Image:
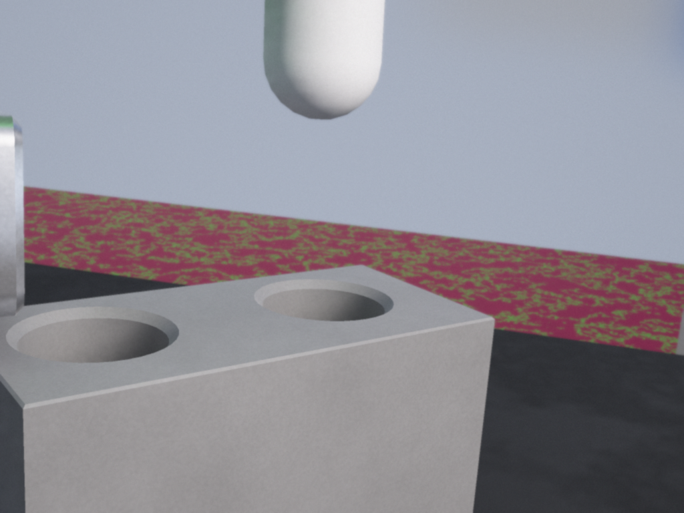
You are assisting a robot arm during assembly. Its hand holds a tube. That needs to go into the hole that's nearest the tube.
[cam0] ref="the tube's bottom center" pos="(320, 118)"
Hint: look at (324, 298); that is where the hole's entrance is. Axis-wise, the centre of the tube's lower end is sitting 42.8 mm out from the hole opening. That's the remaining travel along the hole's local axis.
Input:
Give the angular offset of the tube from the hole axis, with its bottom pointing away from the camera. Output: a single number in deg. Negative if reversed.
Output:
-2
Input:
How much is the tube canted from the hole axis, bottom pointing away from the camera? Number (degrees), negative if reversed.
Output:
-2
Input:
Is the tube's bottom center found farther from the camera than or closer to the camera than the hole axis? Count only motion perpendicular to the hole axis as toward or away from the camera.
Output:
farther
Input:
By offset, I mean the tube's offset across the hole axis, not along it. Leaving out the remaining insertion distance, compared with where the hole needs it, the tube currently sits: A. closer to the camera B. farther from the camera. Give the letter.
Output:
B
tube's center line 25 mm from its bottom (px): (324, 9)
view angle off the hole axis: 73 degrees
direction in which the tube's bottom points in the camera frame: [-0.04, 0.98, 0.21]
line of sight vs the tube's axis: 87 degrees
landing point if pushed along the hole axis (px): (309, 292)
